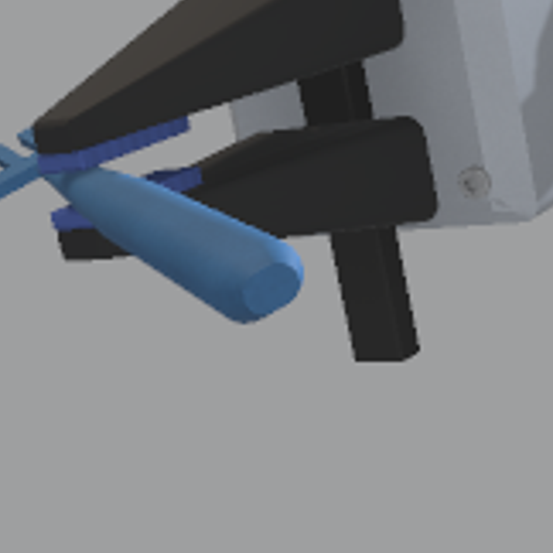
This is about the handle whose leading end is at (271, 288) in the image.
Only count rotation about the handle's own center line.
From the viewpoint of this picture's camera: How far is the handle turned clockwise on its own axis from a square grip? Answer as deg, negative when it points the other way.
-15
